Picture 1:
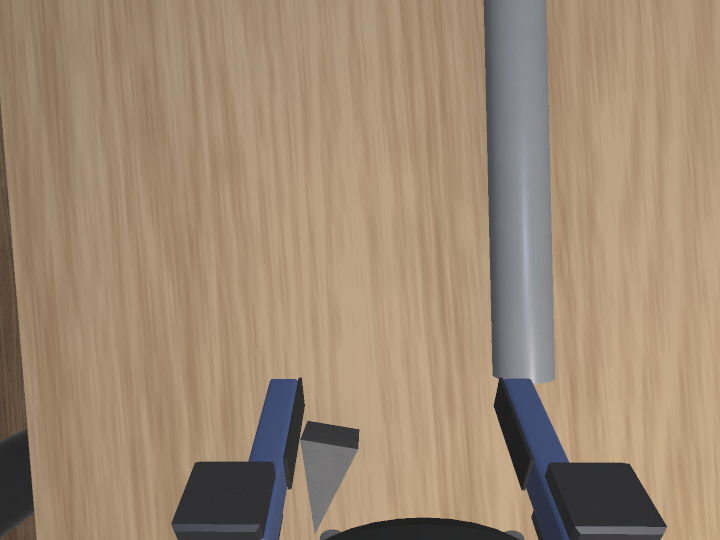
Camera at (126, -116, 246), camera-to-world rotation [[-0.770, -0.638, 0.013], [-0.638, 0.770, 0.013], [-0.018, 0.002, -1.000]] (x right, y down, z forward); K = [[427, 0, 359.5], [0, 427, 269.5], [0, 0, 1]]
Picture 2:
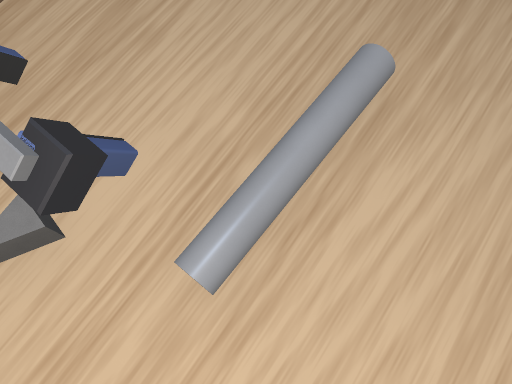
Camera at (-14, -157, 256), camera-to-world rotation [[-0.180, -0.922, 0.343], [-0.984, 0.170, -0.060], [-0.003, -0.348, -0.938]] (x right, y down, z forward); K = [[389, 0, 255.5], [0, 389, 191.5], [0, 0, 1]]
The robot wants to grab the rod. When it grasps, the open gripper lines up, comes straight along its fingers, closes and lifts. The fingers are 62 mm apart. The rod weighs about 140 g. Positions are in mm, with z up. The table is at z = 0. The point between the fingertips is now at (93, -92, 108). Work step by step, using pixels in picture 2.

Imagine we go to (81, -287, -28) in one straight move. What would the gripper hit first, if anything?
Path of the gripper's tip: (67, 110) to (397, 178)
Height above the table: 108 mm to -28 mm
After 154 mm, a finger hits the rod at (278, 143).
Answer: The rod
